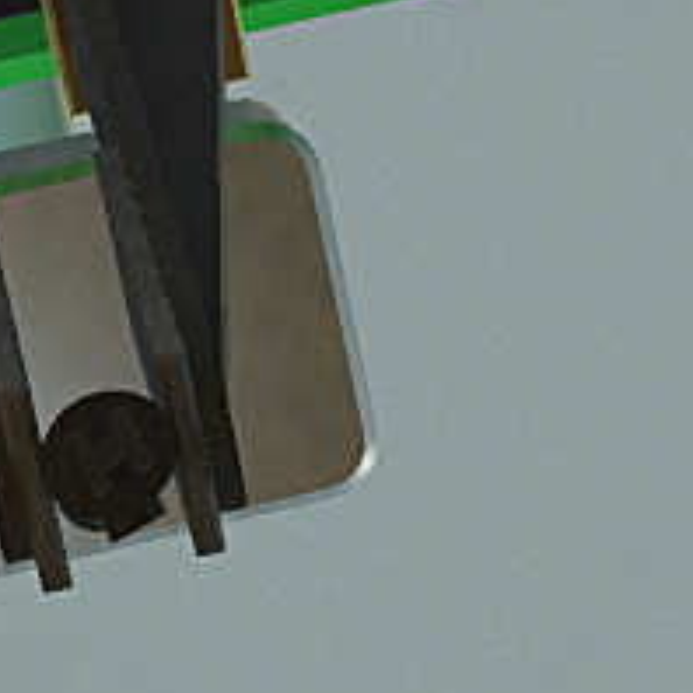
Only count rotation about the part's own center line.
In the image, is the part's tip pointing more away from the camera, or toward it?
Toward

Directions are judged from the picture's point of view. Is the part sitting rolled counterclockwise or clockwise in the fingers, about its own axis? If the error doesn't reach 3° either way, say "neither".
Counterclockwise

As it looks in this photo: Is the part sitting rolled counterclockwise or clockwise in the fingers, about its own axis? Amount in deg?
Counterclockwise, 15.8°
